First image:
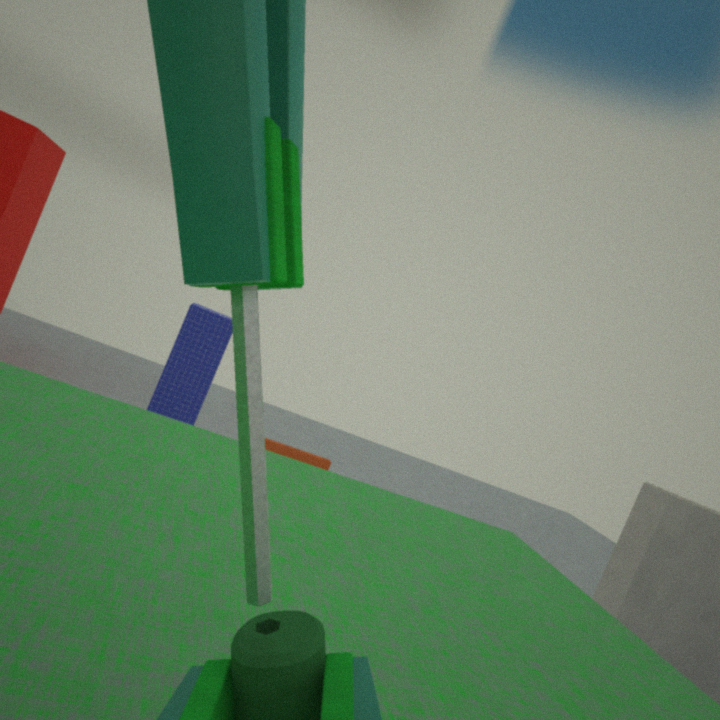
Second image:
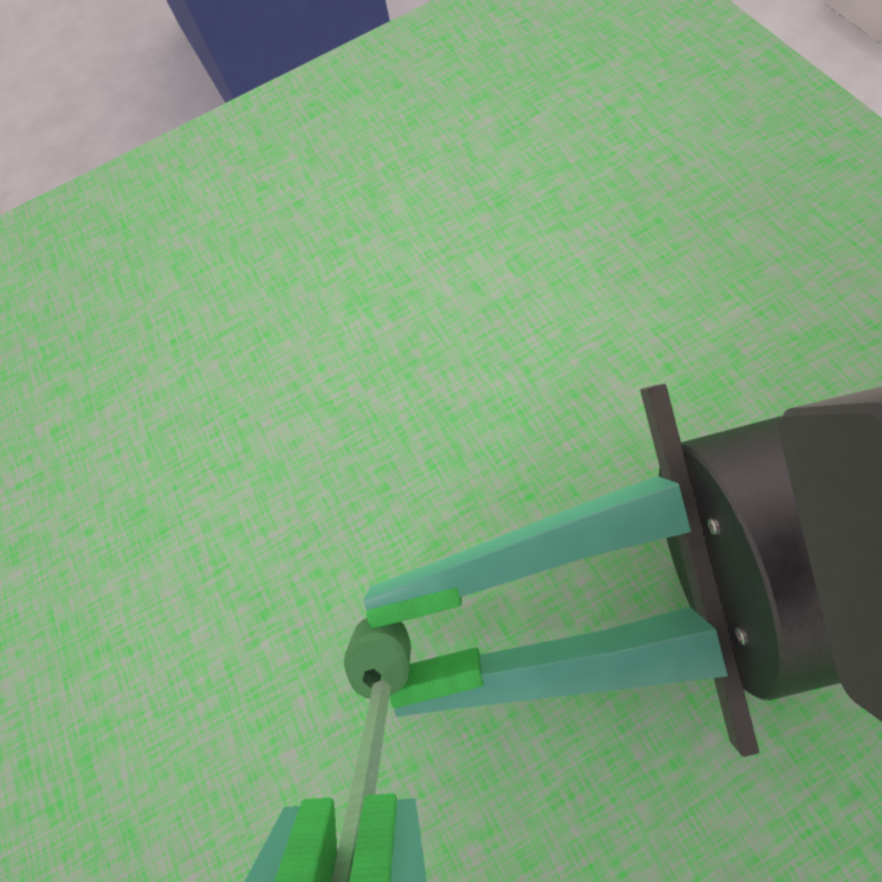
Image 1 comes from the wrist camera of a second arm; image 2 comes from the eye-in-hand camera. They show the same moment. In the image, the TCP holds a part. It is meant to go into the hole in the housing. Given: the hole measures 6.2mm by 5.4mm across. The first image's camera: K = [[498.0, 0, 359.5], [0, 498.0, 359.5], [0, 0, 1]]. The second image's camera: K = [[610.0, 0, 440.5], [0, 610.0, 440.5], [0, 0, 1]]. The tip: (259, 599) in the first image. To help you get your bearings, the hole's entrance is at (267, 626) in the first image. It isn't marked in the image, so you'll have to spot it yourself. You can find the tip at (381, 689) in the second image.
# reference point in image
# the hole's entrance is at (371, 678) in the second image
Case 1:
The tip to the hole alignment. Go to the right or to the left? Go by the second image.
left
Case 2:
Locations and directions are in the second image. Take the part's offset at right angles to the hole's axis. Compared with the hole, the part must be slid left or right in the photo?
Left
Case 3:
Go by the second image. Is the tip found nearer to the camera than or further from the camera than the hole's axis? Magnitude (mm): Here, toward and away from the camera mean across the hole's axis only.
nearer, 1.0 mm
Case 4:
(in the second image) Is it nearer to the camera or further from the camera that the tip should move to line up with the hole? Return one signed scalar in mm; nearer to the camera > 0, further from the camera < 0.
-1.0
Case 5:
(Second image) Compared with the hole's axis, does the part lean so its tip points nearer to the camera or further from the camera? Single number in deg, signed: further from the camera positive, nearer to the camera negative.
1
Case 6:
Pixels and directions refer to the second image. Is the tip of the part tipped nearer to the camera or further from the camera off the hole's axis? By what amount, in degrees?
further, 1 deg
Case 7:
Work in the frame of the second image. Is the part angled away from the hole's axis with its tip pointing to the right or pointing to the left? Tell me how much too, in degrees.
0 deg
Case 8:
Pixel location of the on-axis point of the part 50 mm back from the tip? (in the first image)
(248, 371)
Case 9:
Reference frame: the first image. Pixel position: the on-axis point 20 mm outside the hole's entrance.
(263, 540)
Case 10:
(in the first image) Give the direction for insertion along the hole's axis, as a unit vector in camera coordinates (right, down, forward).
[0.04, 1.00, 0.06]
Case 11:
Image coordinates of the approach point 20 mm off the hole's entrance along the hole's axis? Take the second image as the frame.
(364, 709)
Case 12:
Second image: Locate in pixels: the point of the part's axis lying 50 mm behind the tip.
(362, 792)
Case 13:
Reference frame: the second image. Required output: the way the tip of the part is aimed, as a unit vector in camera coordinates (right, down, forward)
[-0.02, -0.03, 1.00]
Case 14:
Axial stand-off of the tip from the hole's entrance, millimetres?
8.3 mm
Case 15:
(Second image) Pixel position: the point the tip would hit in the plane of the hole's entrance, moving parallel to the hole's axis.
(383, 677)
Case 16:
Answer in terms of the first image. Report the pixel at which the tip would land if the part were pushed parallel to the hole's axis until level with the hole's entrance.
(261, 636)
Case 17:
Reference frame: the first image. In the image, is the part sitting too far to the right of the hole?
No
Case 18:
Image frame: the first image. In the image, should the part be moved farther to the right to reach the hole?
Yes
